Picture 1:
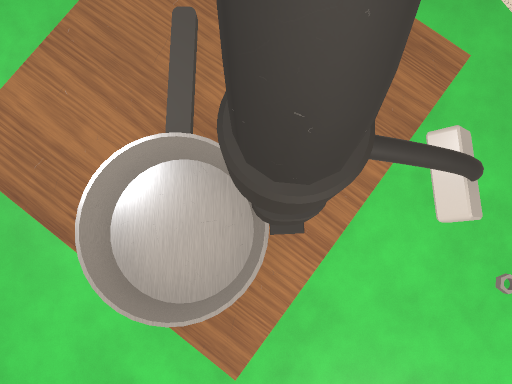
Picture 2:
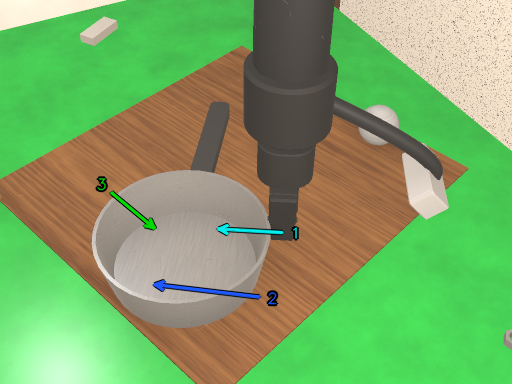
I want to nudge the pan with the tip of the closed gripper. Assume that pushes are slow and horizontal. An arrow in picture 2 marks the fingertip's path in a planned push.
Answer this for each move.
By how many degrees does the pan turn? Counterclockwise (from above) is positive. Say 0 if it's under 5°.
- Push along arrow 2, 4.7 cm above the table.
-36
